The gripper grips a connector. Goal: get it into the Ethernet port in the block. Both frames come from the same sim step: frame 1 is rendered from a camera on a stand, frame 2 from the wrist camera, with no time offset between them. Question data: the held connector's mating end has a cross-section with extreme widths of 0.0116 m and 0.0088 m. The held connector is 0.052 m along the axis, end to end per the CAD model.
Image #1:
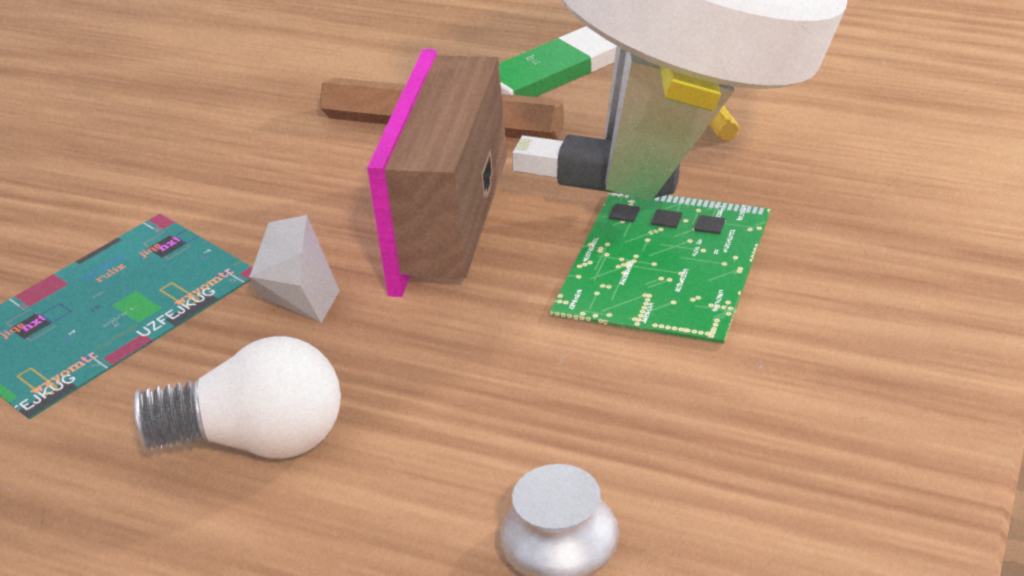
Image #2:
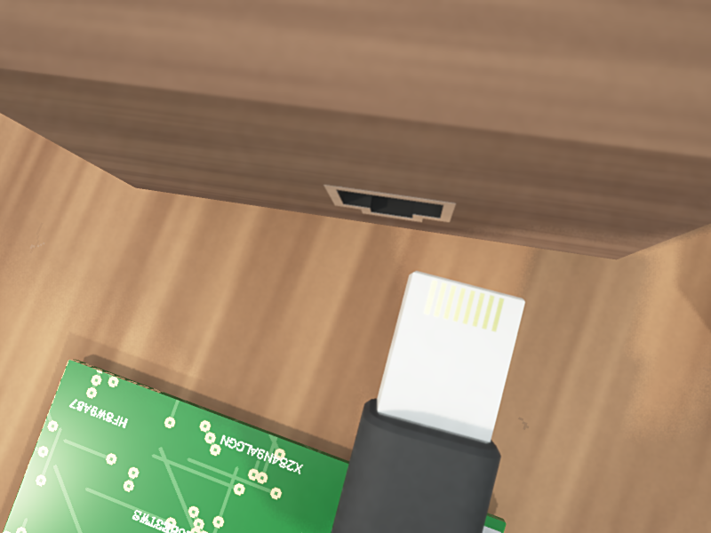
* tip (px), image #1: (517, 152)
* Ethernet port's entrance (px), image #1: (487, 173)
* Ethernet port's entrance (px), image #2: (390, 204)
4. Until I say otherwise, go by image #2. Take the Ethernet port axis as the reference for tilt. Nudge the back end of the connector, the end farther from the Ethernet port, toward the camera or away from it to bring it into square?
Toward the camera
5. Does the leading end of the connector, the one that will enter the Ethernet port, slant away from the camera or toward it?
toward
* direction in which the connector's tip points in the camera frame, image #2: [0.25, -0.97, 0.04]
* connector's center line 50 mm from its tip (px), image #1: (671, 174)
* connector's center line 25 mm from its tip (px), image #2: (406, 514)
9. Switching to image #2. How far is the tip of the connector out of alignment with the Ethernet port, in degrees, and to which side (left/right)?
5 degrees, right
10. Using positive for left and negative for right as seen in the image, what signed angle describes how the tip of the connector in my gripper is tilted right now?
-5°
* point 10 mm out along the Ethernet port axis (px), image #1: (518, 175)
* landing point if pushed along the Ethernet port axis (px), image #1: (492, 151)
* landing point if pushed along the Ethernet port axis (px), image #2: (475, 211)
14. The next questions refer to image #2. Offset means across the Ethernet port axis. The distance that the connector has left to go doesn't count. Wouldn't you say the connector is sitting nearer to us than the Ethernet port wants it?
Yes
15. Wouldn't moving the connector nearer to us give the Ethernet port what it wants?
No
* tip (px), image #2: (464, 285)
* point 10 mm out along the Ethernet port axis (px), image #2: (376, 289)
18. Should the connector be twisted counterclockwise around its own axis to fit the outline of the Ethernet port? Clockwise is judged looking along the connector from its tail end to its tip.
yes
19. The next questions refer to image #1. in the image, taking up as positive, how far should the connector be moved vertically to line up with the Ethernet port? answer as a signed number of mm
-7.0 mm
